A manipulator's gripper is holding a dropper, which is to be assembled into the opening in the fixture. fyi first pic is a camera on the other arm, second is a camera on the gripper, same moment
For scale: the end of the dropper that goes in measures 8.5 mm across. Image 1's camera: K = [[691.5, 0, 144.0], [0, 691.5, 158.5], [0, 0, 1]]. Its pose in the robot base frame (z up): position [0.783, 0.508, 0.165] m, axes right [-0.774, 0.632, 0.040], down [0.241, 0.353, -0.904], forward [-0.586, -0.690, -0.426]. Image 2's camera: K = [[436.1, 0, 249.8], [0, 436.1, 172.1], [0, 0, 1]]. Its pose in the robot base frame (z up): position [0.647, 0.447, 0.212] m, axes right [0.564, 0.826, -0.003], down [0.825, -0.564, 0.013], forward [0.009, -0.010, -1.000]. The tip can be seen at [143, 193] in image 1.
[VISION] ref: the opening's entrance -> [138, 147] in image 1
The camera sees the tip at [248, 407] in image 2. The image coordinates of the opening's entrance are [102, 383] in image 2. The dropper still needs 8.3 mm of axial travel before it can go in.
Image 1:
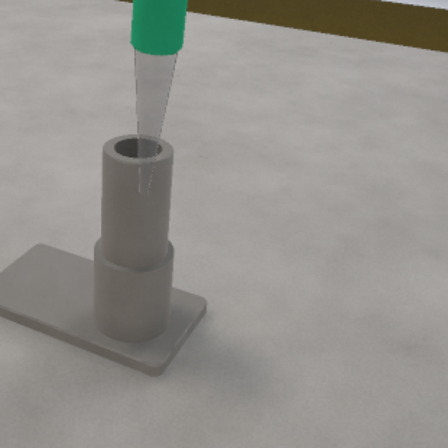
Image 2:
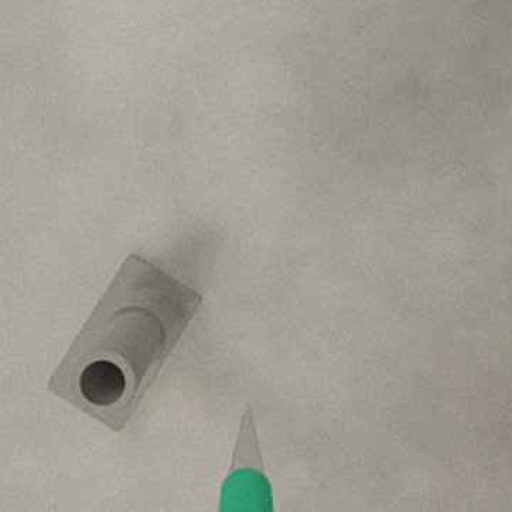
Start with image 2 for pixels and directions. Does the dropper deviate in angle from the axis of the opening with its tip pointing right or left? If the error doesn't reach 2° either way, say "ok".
ok
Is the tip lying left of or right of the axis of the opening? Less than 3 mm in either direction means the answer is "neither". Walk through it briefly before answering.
Tip at [248, 407], opening at [102, 383]
Gap along the axis ≈ 8.3 mm
Pushed straight in, it lands at [248, 391]
Its miss has a component of 140.4 px right
Scale that way ≈ 3.5 px/mm
Offset = 140.4 / 3.5 = 40.1 mm
Answer: Right
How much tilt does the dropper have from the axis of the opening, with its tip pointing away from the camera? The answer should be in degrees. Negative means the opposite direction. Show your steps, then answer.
If it were straight, the dropper would be seen about 29° from end-on
It's seen about 27° from end-on
Its back end leans 29 - 27 = 2° closer to the camera, so its tip points farther from the camera
Answer: 2
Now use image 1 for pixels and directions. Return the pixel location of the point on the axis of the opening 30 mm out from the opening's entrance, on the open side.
[142, 39]
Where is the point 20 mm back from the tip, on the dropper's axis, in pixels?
[151, 104]
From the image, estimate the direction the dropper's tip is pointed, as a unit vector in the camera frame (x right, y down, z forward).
[-0.08, 0.90, 0.42]
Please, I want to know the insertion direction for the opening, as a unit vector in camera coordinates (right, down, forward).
[-0.04, 0.90, 0.43]
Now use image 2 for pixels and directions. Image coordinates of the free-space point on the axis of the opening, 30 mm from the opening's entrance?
[55, 451]
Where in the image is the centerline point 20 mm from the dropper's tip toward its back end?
[247, 454]
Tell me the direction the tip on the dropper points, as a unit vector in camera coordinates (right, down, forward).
[0.01, 0.02, 1.00]
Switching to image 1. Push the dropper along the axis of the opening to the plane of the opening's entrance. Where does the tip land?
[142, 227]
